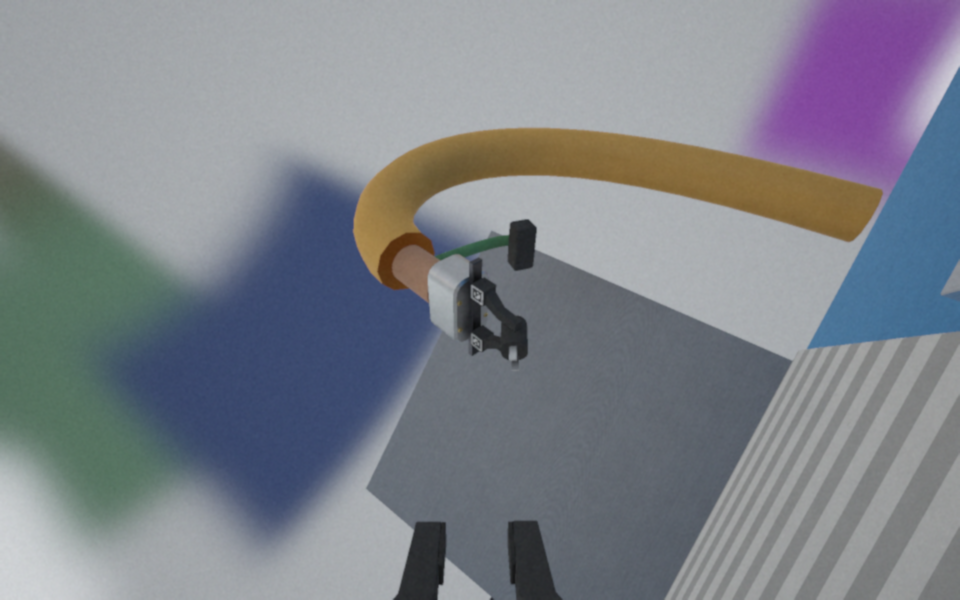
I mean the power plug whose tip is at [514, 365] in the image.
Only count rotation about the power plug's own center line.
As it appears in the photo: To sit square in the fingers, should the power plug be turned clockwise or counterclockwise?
Clockwise
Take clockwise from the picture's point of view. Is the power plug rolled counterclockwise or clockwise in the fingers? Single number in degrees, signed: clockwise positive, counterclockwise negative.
-13
